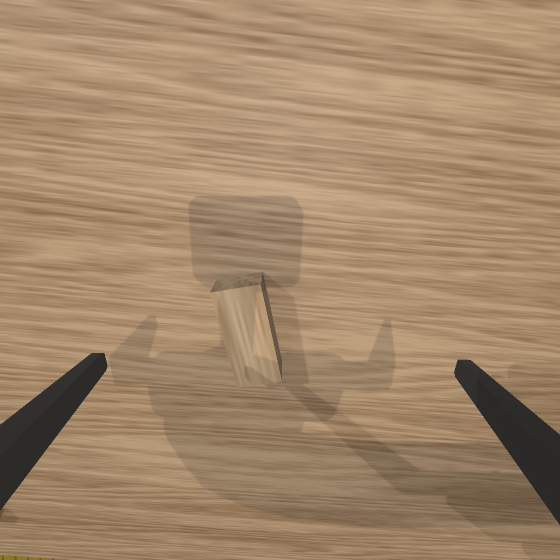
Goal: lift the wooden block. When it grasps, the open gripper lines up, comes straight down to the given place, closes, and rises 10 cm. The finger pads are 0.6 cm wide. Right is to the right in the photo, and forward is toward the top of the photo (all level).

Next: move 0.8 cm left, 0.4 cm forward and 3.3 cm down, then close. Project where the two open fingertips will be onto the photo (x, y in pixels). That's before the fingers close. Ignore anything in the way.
[129, 301] and [395, 305]

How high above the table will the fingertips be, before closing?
2.2 cm

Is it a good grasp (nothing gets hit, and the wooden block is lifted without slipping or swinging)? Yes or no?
No

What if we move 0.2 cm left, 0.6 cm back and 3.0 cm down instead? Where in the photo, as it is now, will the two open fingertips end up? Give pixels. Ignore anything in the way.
[144, 326] and [408, 331]

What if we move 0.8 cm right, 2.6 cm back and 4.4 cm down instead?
[185, 347] and [411, 351]
